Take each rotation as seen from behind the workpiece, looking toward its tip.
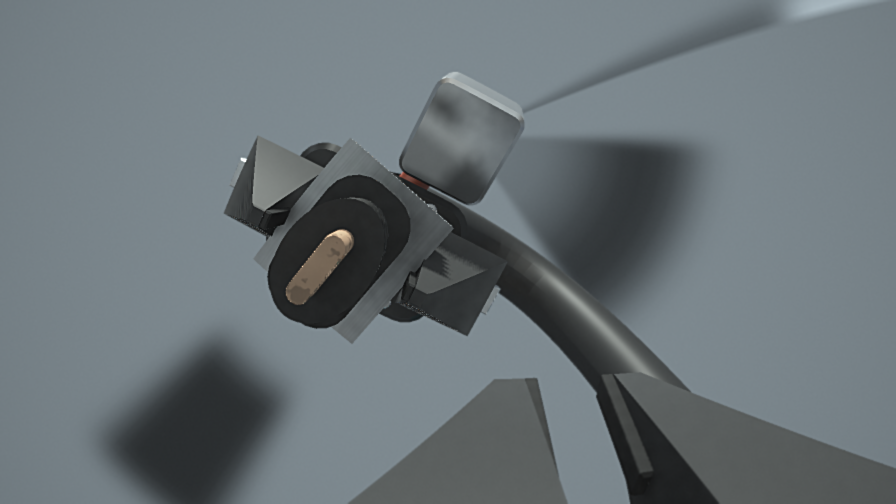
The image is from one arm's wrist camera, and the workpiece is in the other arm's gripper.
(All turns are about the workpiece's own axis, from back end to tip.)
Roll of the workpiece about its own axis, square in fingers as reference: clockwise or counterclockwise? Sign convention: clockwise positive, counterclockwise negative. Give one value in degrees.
-14
